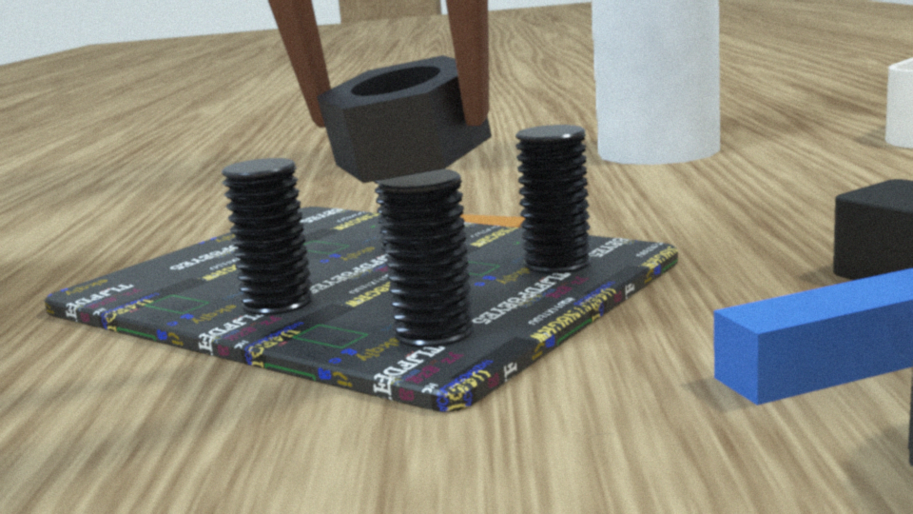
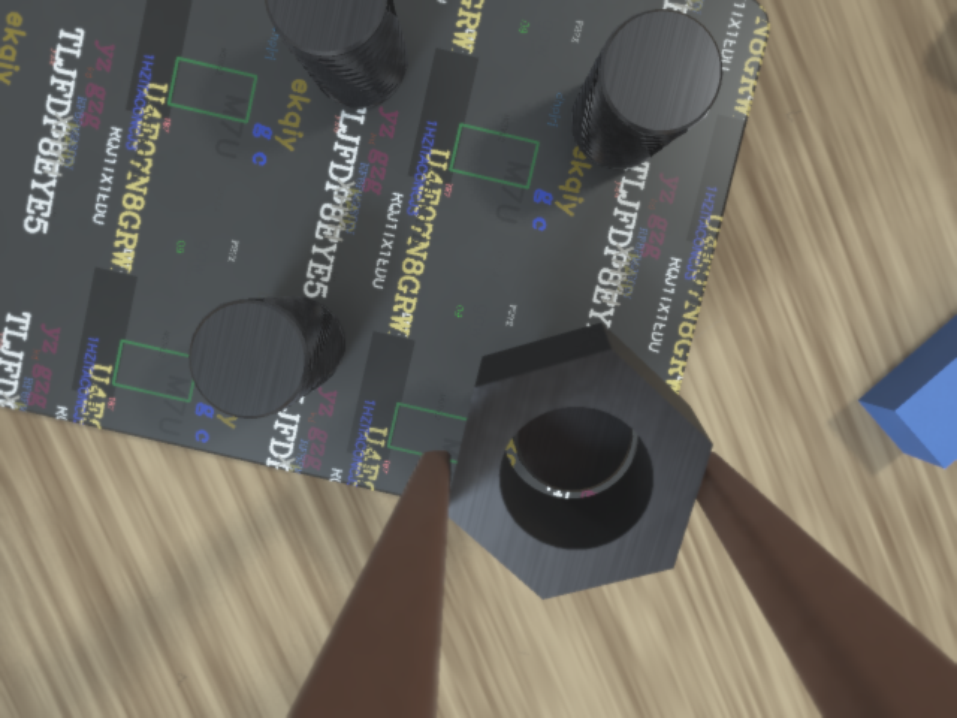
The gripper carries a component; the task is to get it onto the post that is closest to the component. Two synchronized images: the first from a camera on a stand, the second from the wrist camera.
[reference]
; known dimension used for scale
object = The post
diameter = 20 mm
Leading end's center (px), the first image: (413, 152)
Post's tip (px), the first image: (419, 177)
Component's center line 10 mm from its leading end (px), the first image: (402, 110)
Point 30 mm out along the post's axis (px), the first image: (406, 44)
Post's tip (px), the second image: (574, 434)
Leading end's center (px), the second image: (570, 436)
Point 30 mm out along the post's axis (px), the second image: (604, 477)
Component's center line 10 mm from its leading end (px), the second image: (573, 460)
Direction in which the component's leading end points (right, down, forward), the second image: [0.08, -0.24, 0.97]
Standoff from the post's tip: 6 mm
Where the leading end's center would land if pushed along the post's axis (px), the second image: (566, 430)
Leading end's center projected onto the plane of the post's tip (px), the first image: (415, 176)

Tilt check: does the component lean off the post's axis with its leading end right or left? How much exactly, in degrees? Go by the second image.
4 degrees right

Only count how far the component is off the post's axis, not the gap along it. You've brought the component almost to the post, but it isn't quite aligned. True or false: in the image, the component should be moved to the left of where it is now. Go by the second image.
False

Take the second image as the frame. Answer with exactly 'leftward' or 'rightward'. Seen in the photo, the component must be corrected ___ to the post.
rightward

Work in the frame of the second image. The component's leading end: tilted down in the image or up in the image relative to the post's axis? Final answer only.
Up

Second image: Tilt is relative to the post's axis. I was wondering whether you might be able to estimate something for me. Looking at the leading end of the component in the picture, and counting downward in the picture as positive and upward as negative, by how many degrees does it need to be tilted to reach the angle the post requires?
+10°

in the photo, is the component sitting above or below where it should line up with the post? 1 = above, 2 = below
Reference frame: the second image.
1

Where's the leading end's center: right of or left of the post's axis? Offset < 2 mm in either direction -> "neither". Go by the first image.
neither

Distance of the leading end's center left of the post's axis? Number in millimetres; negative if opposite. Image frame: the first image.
1
